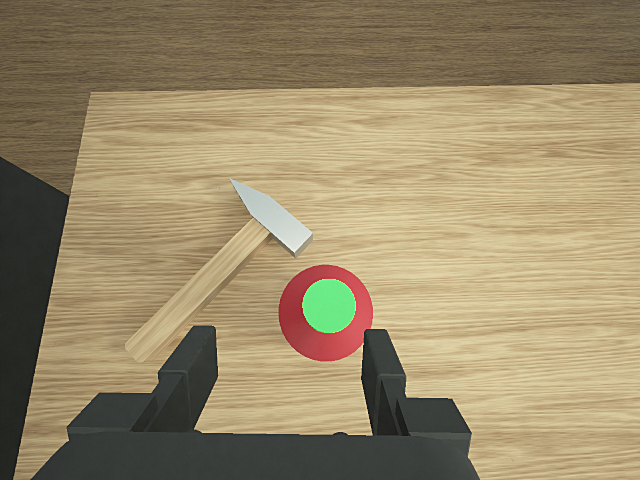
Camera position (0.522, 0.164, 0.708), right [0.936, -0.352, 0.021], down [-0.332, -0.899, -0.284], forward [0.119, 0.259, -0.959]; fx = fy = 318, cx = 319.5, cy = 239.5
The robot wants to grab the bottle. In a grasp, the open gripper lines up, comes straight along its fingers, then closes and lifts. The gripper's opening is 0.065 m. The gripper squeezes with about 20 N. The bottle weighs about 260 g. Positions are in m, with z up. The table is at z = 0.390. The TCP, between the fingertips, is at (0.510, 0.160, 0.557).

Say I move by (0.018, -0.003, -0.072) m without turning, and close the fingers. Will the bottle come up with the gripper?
Yes.
